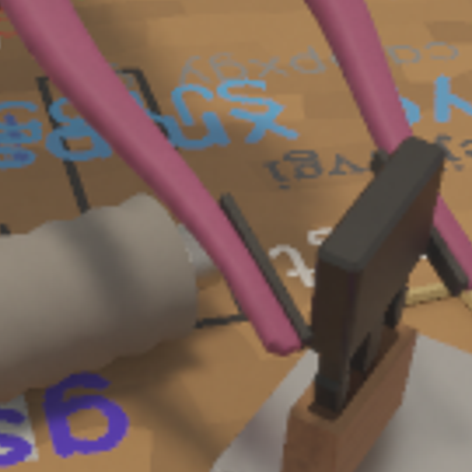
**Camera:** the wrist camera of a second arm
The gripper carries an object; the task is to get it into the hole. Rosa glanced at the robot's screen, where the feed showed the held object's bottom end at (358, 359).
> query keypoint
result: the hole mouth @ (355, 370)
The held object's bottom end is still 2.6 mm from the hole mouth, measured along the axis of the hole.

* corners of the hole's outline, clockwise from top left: (375, 321), (403, 332), (334, 423), (305, 410)
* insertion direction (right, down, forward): [-0.04, 0.69, 0.72]
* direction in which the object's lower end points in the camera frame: [0.01, 0.58, 0.81]
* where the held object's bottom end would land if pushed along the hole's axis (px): (356, 370)

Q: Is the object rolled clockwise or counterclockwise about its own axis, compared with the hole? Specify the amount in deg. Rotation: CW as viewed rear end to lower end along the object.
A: clockwise, 0.7°

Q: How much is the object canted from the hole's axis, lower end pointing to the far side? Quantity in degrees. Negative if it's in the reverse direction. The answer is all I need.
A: +8.7

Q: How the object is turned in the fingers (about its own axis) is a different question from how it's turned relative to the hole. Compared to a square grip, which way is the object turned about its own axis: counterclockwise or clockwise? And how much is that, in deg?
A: counterclockwise, 29.4°

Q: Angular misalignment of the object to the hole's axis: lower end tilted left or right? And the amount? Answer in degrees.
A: right, 0.8°
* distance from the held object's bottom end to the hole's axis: 0.1 mm
